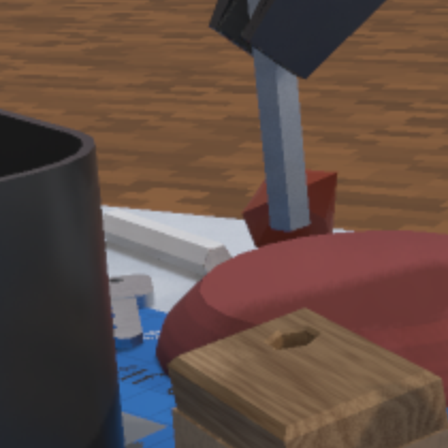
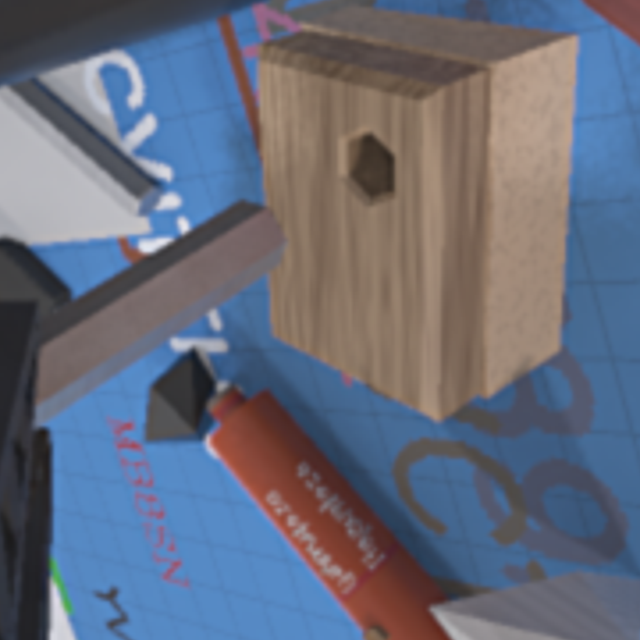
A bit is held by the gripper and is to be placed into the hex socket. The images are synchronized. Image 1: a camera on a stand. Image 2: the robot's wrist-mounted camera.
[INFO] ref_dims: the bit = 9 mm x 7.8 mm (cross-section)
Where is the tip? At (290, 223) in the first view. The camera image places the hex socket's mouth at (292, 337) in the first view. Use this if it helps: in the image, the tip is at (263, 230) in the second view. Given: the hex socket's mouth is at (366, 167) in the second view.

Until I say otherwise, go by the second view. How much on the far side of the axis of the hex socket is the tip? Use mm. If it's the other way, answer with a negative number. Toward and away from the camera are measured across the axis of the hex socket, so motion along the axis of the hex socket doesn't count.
-4.0

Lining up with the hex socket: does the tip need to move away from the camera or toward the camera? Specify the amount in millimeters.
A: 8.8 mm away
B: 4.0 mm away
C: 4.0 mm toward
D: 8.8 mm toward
B

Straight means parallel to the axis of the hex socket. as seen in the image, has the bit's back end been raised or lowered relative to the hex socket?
it's been lowered.

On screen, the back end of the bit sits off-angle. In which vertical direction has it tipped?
Down

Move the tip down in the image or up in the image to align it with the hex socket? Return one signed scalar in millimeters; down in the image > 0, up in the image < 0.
-2.0

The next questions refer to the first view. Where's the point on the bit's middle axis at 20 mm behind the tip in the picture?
(281, 130)

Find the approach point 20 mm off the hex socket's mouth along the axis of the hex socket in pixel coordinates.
(274, 246)

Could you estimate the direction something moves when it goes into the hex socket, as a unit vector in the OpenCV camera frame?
[0.22, 0.92, 0.34]

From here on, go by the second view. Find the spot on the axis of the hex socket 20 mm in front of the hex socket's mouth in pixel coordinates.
(258, 214)

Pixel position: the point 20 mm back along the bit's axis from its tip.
(133, 312)

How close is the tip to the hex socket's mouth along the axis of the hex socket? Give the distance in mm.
23.2 mm

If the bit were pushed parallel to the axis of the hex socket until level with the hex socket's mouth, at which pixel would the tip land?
(391, 172)

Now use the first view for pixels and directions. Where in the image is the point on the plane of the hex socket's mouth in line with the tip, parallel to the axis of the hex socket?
(310, 329)

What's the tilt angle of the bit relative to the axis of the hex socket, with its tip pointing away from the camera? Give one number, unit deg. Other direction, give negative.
5

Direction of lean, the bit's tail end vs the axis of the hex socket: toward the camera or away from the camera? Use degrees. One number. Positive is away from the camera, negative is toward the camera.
-5

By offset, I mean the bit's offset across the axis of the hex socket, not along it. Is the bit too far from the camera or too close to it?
Too far from the camera, by 2.3 mm.

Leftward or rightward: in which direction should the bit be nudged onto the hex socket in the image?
Leftward

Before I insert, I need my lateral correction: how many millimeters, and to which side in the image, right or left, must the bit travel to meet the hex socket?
3.8 mm, left
